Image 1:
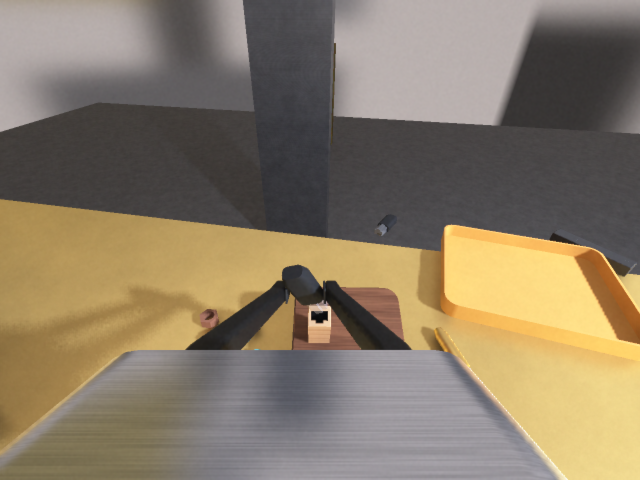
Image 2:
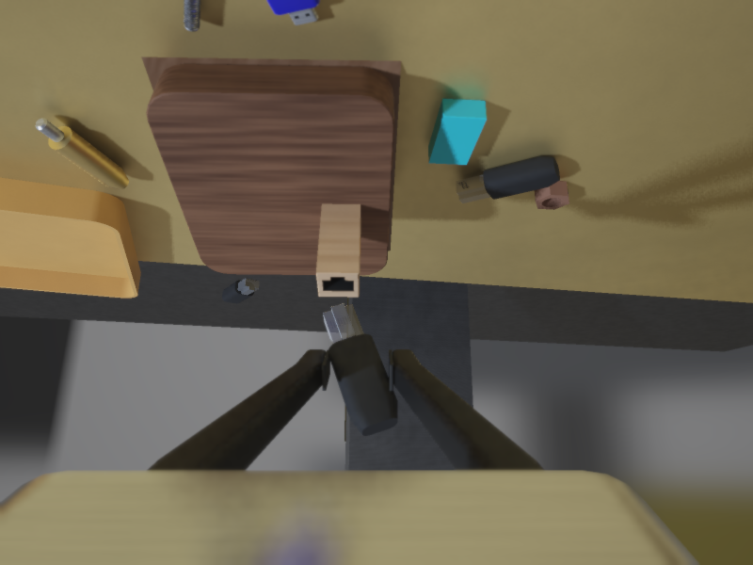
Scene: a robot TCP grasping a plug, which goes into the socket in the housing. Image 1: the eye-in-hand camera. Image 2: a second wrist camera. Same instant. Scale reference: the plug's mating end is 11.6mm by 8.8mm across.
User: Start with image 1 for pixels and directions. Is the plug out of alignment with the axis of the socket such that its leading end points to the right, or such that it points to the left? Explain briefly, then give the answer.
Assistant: Leading end at (319, 305)
30 mm back along its center line: (303, 286)
If it were straight, that would be at (319, 285)
The difference has a component of 16.4 px to the left
At about 1.65 px/mm, that's 16.4 / 1.65 = 9.9 mm
Its tail end leans asin(9.9 / 30) = 19° that way, so its leading end points to the right
Final answer: right

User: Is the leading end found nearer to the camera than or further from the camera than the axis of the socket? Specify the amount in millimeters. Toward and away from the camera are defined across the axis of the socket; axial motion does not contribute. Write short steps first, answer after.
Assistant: Image 1: leading end at (319, 305), socket at (319, 315)
Image 2: leading end at (338, 312), socket at (338, 285)
Let g be the gap along the axis, d the offset away from image 1's camera, and s the offset to the right in image 1
s ≈ -0.3 mm
In image 1 it looks 6.6 mm out along the axis: 0.38 g + 0.93 d = 6.6
In image 2 it looks 10.2 mm out along the axis: 0.81 g + 0.59 d + 0.04 s = 10.2
Solving: g = 10.6 mm, d = 2.8 mm
Final answer: further, 2.8 mm
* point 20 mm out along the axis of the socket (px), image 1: (319, 303)
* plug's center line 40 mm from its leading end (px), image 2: (372, 406)
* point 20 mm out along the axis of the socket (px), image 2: (335, 329)
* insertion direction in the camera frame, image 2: [0.00, -0.80, 0.60]
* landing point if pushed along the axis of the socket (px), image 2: (339, 290)
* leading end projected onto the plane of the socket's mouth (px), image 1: (319, 311)

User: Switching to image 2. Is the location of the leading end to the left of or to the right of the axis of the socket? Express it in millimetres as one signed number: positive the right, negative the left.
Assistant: 0.5
